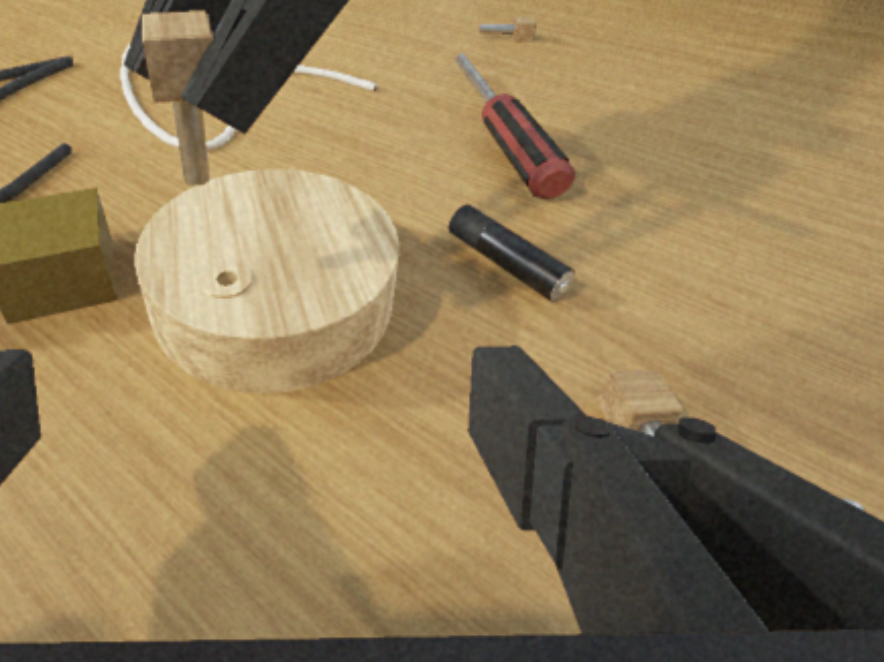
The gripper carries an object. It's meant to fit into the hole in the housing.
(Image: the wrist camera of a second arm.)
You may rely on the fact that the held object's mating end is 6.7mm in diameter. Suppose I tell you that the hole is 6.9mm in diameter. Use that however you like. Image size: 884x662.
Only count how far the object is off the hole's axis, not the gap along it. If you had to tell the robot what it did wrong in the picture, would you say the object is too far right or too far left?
I'd say it's too far left.
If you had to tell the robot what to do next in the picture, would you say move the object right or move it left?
I'd say move it right.
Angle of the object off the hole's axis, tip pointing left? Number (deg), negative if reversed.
1
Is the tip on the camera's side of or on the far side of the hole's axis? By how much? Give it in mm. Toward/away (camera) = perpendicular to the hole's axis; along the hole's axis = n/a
camera's side, 7.2 mm
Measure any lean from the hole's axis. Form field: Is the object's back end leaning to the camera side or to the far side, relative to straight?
The back end leans 3° to the camera side.
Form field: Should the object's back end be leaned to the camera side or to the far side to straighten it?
The back end should be leaned 3° to the far side.
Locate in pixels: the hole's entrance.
(226, 278)
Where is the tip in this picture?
(197, 178)
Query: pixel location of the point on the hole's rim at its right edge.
(237, 276)
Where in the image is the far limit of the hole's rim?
(225, 271)
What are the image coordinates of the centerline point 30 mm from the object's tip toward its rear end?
(182, 67)
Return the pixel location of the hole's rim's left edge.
(215, 280)
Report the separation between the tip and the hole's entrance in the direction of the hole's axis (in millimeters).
42.4 mm
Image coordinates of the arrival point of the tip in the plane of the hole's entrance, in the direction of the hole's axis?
(216, 296)
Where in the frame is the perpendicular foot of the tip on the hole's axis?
(210, 162)
